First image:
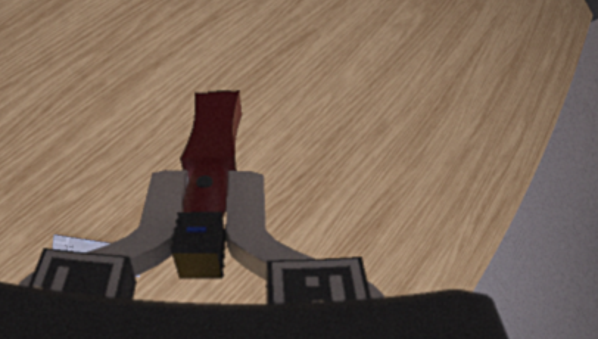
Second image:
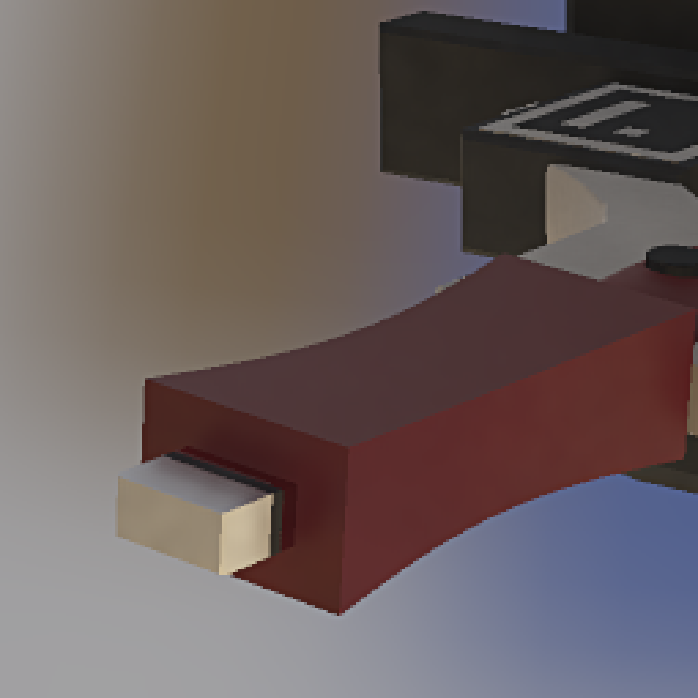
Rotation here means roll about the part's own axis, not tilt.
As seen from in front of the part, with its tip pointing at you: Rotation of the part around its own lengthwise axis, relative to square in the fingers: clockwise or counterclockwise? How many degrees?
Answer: clockwise, 4°

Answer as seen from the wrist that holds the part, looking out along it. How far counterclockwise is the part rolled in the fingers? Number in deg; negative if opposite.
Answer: 4

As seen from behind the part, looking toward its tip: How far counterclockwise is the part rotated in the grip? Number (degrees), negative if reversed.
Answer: 4
